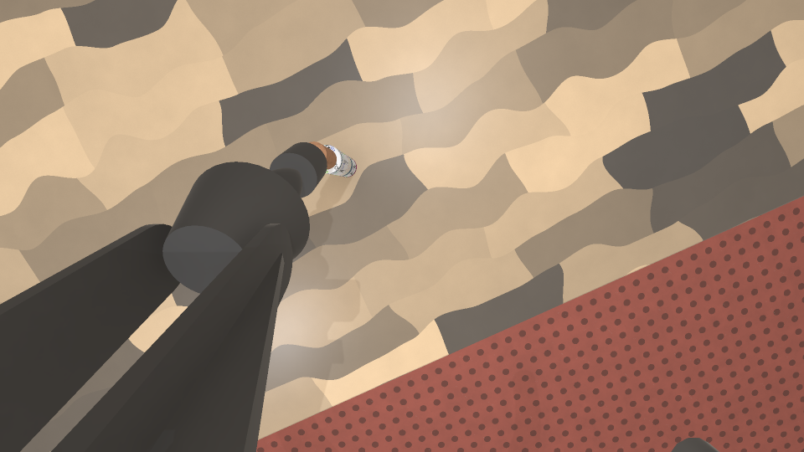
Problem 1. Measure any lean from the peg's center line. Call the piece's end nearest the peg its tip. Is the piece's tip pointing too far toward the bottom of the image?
No
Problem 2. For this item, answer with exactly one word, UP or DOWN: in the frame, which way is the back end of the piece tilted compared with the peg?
DOWN
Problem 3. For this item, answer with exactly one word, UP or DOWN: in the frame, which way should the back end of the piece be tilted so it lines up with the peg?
UP
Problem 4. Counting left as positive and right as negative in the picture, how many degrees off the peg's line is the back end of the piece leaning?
2°
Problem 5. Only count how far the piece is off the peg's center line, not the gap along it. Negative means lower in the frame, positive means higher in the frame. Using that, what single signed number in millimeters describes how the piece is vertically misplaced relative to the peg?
-6.1 mm
